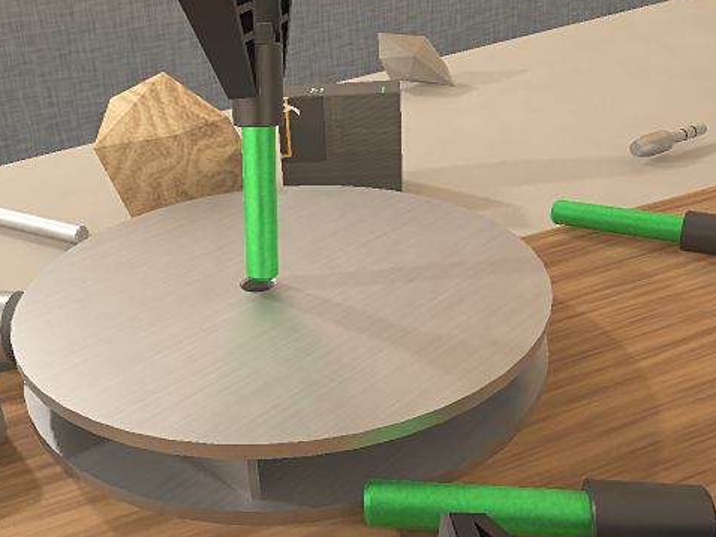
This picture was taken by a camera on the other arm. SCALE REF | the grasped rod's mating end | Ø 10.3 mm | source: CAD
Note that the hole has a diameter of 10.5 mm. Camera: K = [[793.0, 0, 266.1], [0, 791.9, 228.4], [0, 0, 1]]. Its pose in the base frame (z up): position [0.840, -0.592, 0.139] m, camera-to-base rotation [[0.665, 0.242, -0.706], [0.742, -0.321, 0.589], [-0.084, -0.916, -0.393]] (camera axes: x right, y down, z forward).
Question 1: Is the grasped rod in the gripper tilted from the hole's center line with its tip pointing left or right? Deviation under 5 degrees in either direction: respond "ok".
ok
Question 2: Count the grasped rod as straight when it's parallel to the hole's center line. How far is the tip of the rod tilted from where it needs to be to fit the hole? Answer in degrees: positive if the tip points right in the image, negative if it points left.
-4°
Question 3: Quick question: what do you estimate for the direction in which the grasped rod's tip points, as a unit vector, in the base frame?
[0.09, -0.16, -0.98]
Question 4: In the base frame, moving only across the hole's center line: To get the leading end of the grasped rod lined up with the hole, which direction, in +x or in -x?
-x
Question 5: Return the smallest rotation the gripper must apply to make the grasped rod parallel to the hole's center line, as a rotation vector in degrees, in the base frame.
[9, 5, 0]
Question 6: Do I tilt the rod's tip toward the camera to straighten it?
No.
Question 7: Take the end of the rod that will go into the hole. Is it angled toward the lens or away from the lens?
Toward the lens
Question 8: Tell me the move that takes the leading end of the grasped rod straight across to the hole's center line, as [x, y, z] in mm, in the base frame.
[-2.4, -0.1, 0.0]
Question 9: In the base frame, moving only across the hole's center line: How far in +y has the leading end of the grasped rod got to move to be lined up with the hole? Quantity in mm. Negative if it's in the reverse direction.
0
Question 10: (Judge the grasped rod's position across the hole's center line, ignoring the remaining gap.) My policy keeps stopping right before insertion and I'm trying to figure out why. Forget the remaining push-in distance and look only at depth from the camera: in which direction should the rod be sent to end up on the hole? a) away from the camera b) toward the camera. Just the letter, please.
a
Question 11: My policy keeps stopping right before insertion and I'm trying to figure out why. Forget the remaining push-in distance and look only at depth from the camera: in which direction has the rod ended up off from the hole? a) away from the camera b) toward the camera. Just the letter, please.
b
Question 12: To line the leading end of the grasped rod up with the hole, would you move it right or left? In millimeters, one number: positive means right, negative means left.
-2
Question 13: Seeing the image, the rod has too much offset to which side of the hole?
The right
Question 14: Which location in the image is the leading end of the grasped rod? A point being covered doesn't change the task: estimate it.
(262, 278)
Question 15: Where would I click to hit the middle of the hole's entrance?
(257, 283)
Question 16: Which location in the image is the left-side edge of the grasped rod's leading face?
(250, 278)
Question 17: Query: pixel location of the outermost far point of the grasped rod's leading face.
(261, 274)
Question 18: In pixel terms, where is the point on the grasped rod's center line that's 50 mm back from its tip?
(258, 118)
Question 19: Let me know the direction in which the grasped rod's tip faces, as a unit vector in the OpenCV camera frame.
[0.02, 0.97, 0.23]
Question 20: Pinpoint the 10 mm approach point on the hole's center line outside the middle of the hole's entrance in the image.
(255, 255)
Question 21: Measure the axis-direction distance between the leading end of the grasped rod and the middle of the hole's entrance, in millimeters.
3 mm
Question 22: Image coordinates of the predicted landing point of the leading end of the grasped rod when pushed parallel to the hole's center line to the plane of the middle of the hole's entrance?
(263, 285)
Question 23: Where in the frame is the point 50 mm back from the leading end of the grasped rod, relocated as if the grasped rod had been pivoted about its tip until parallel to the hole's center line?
(247, 124)
